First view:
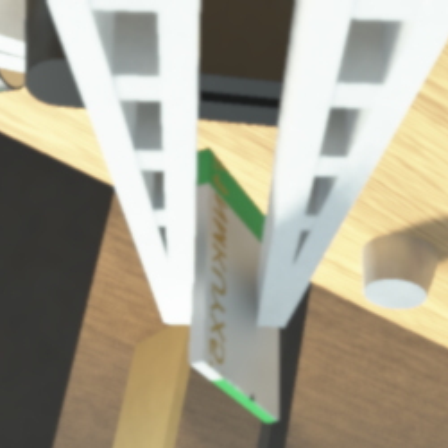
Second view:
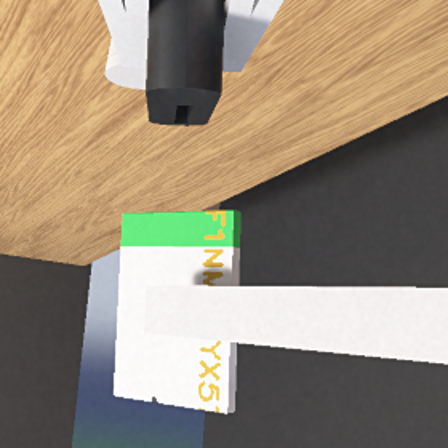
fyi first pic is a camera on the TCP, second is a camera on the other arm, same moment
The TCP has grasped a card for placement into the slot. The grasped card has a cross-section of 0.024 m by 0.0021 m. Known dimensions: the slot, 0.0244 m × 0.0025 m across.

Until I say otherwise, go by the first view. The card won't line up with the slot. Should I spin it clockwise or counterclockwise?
Spin it 50.7° counterclockwise.
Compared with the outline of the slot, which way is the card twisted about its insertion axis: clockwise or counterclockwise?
It's twisted clockwise.
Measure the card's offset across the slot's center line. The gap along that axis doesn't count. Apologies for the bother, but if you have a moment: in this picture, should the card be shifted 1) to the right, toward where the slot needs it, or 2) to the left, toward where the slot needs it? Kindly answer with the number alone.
2
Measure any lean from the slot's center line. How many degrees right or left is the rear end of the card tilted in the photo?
4.3° left.
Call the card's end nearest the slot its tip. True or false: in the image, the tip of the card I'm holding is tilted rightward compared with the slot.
True
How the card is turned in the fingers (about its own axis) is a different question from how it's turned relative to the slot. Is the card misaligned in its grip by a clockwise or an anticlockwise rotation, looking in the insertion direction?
Anticlockwise
